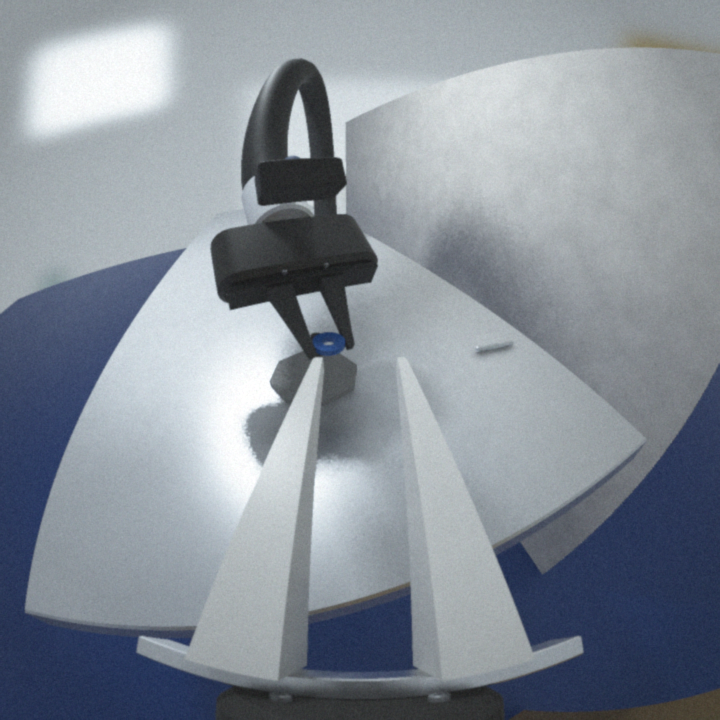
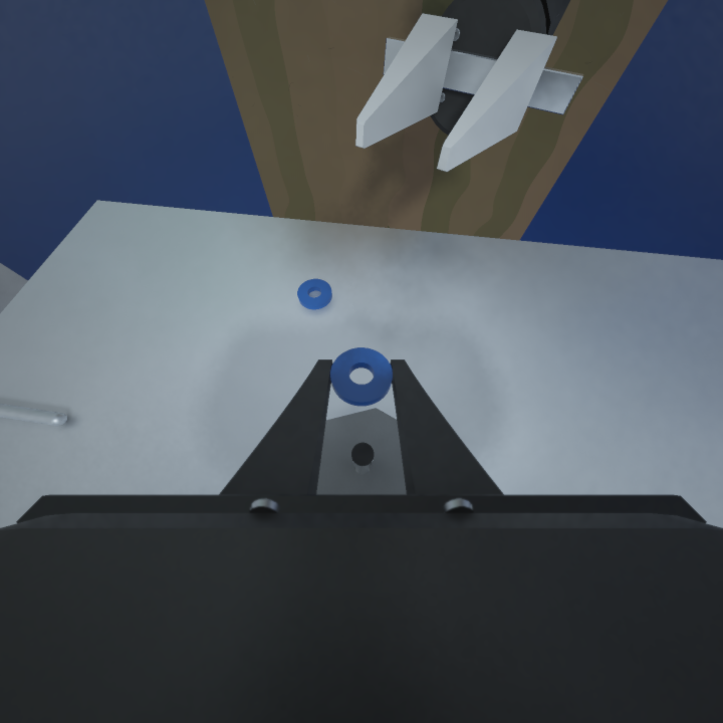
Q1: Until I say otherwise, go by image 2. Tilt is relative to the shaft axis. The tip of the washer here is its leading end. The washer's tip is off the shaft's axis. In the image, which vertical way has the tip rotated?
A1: Down
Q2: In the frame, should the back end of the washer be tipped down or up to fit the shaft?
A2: down
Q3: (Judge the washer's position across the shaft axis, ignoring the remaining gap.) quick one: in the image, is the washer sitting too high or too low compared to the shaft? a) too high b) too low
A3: a
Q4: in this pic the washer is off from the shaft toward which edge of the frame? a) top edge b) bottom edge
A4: a
